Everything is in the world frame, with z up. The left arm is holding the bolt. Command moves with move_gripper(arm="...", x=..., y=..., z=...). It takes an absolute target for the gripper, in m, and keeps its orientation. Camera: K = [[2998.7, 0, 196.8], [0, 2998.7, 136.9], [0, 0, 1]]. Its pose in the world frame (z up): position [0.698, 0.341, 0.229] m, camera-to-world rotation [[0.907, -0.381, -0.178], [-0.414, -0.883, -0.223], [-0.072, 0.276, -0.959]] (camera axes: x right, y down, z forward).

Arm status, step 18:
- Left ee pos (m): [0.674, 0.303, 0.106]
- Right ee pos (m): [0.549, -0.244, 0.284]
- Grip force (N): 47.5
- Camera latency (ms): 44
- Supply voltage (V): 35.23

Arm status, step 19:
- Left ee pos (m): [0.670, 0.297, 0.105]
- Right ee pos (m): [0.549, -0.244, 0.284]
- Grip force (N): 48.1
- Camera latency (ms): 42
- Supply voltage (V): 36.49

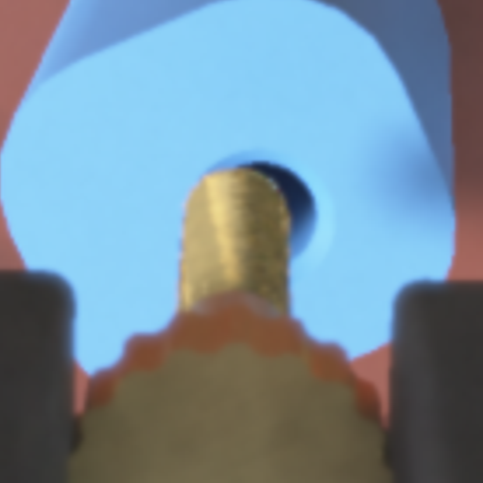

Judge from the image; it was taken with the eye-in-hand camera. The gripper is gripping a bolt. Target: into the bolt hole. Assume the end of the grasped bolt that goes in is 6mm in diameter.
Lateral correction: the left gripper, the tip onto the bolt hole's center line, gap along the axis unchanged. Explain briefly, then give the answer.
Now at [0.670, 0.297, 0.105]
Move by [-0.001, -0.003, 0.000]
x: 0.670 - 0.001 = 0.669
y: 0.297 - 0.003 = 0.294
z: 0.105 + 0.000 = 0.105
=> move_gripper(arm="left", x=0.669, y=0.294, z=0.105)
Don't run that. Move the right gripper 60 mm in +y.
move_gripper(arm="right", x=0.549, y=-0.184, z=0.284)
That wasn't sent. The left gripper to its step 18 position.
move_gripper(arm="left", x=0.674, y=0.303, z=0.106)
